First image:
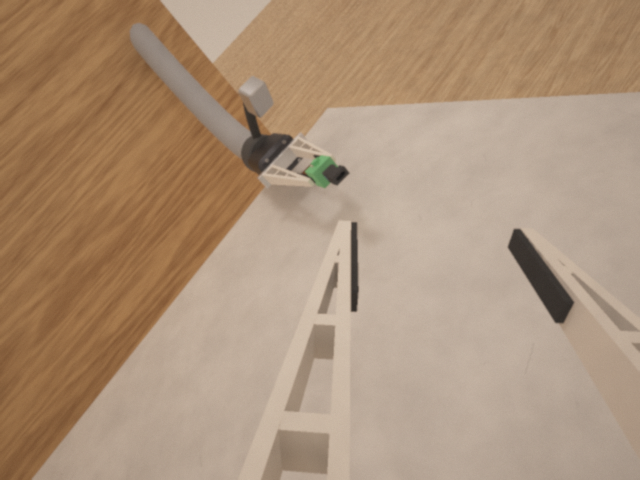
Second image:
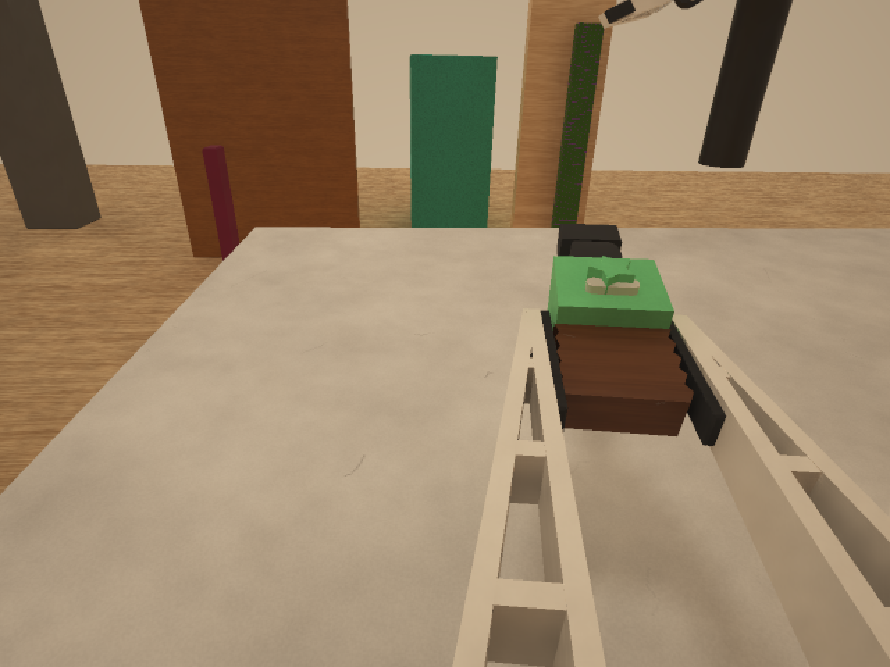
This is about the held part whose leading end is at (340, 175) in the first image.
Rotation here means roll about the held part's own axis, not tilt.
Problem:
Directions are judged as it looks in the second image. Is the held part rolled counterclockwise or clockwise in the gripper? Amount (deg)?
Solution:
counterclockwise, 1.3°
